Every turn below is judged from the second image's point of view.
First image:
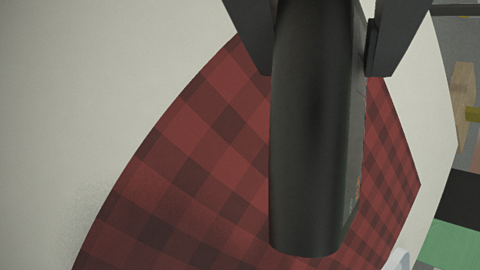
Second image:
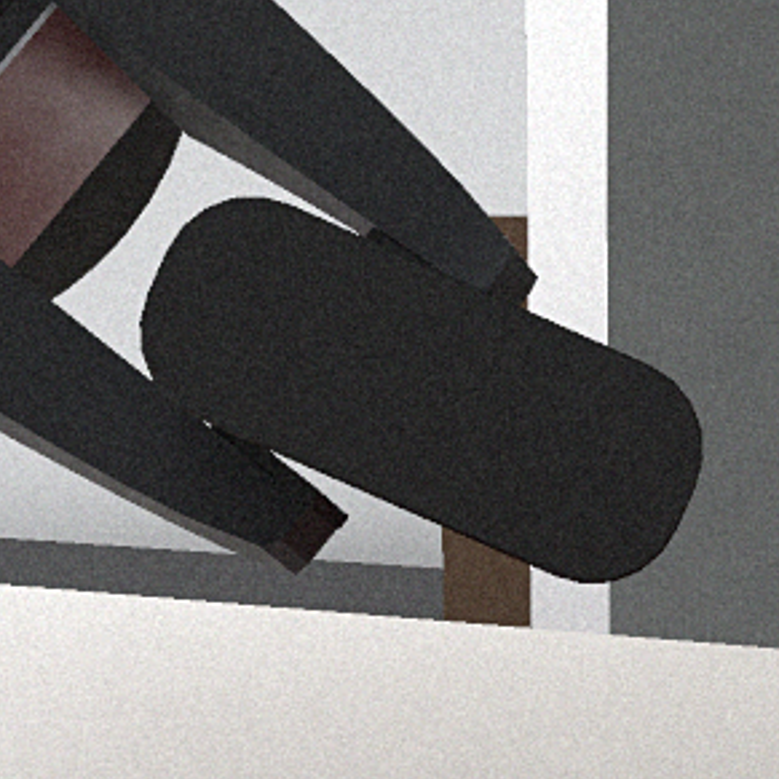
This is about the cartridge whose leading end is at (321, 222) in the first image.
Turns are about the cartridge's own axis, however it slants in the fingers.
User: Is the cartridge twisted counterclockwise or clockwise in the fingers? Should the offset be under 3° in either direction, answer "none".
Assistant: counterclockwise
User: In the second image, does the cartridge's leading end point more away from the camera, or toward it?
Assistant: toward
